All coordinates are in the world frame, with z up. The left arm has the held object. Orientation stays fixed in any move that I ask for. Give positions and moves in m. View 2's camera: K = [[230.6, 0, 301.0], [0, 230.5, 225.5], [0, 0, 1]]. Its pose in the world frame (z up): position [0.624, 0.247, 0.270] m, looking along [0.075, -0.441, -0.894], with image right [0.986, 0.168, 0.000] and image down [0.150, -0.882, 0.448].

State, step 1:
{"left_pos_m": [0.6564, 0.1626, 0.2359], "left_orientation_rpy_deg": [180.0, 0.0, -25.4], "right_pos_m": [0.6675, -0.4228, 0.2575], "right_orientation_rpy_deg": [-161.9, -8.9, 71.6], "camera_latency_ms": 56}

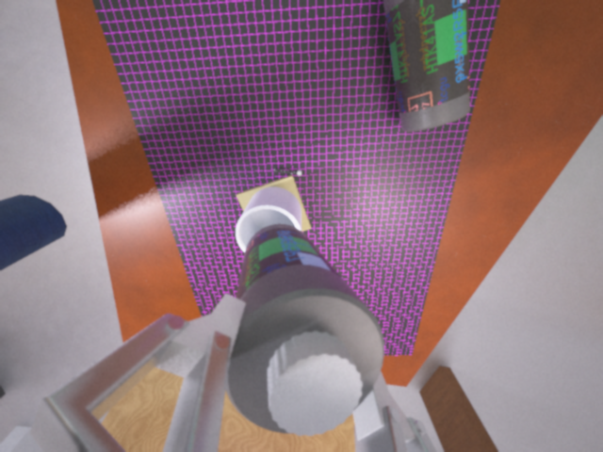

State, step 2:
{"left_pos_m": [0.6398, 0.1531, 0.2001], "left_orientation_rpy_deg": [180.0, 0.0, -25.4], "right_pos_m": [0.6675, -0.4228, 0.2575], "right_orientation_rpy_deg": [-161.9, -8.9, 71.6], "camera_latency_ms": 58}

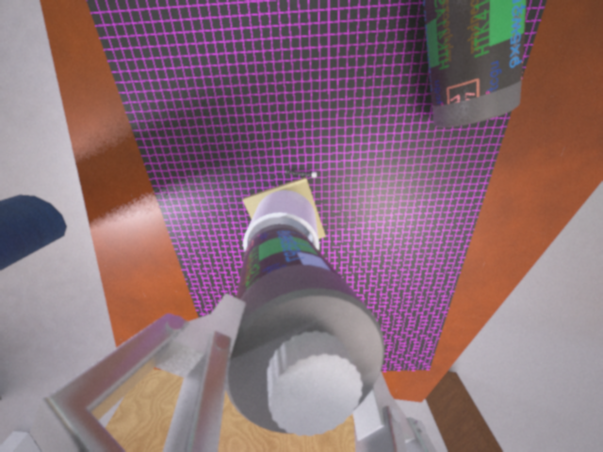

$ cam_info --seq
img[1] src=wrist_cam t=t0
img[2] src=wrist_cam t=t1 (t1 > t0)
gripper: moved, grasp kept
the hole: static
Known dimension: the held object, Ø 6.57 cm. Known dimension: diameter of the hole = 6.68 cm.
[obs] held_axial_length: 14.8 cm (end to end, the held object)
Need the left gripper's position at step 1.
[0.6564, 0.1626, 0.2359]
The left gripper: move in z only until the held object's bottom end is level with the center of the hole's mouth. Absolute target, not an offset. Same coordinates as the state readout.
[0.6398, 0.1531, 0.1845]
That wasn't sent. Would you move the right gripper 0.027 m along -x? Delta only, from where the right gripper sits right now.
[-0.0270, 0.0000, 0.0000]
